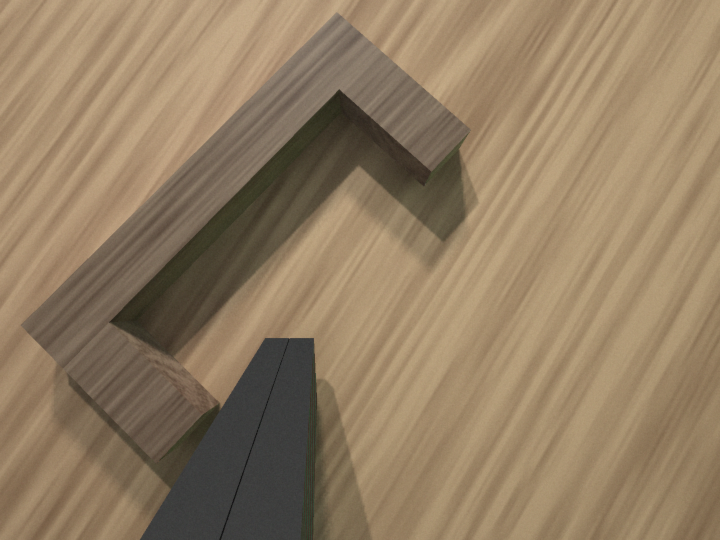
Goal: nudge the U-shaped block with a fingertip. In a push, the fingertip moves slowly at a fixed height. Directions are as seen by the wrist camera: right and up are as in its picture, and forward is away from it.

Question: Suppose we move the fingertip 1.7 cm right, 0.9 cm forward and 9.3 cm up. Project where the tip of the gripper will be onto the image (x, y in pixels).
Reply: (363, 11)

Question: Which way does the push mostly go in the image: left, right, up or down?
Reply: up

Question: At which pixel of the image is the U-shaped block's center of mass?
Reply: (237, 211)

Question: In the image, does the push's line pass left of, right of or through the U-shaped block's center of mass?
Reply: Right of it

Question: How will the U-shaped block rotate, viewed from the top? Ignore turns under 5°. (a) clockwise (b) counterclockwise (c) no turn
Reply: b
